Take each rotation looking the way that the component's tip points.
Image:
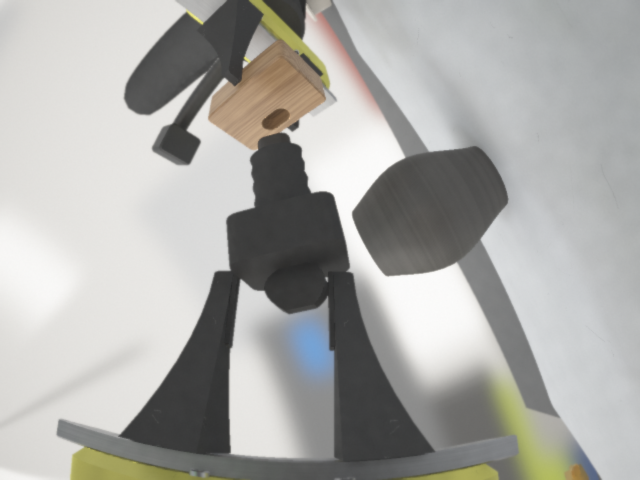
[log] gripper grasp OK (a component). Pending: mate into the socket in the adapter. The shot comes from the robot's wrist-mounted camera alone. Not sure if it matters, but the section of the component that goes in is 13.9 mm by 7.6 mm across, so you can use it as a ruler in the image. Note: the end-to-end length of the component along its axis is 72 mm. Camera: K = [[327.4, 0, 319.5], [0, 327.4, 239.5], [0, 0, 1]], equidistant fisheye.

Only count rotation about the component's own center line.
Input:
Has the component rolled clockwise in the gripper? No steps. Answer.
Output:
no
